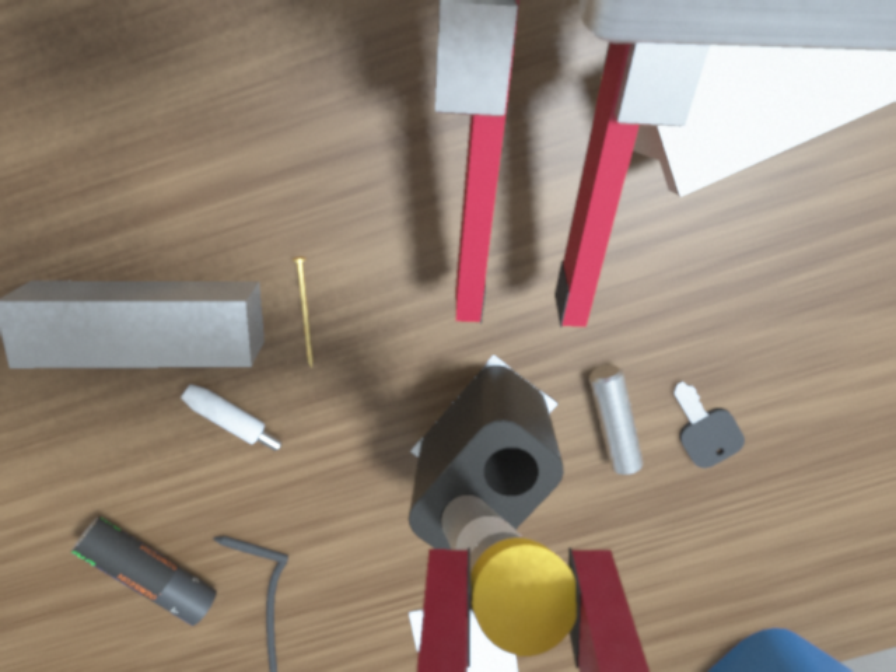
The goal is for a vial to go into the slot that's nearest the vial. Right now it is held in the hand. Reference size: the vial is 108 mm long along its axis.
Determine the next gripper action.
Swing the vial's rear end 7 deg left and 24 deg farther from the camera, pivoting on its leading end. Move the vial 3 mm farther from the camera. Then push it straight in.
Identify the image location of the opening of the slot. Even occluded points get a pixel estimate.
(467, 519)
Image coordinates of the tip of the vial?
(467, 521)
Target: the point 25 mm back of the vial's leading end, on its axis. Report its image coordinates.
(475, 532)
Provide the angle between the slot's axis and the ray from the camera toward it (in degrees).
32
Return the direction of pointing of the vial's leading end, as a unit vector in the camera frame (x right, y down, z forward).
[-0.09, 0.11, 0.99]
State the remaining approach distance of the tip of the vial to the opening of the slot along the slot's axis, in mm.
6 mm
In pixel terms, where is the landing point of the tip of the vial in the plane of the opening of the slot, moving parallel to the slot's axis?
(467, 512)
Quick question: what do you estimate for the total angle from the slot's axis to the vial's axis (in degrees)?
25
